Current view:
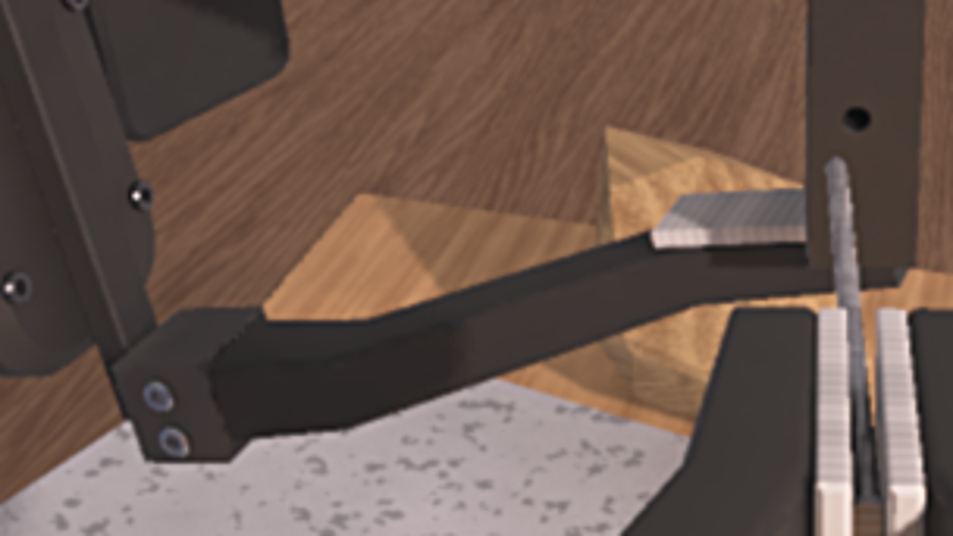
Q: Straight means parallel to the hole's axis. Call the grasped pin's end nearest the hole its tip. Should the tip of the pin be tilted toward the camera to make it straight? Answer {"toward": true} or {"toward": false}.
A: {"toward": true}

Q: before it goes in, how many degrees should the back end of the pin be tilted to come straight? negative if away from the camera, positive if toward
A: -2.4°

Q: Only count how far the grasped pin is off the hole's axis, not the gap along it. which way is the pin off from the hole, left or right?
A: left

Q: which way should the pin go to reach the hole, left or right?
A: right
